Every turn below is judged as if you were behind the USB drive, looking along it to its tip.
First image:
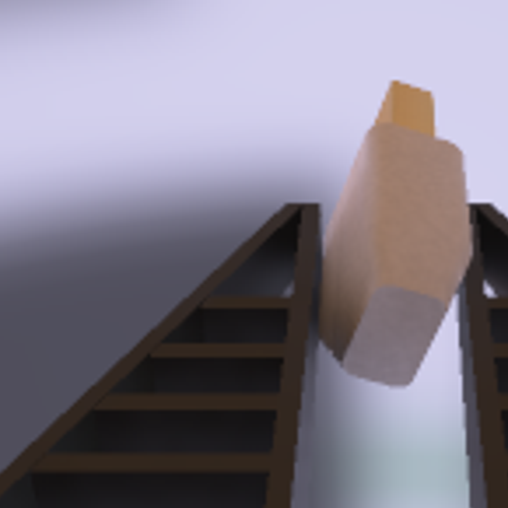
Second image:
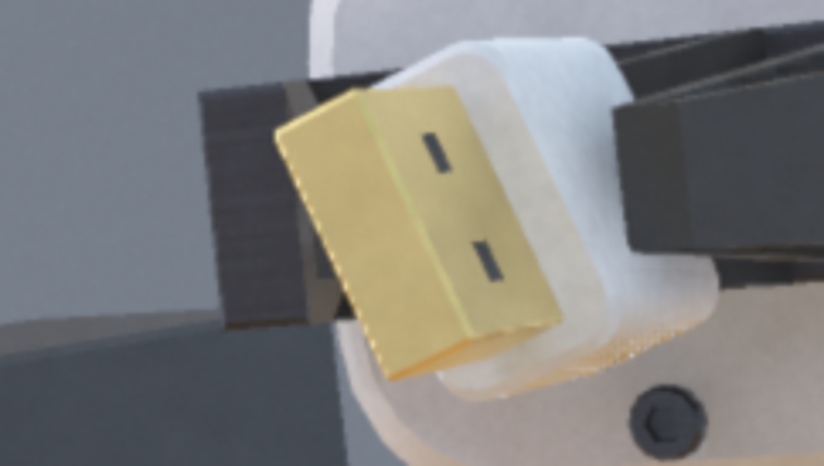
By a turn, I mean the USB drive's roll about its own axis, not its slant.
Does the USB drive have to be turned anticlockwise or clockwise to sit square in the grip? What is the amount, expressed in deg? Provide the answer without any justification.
anticlockwise, 20°
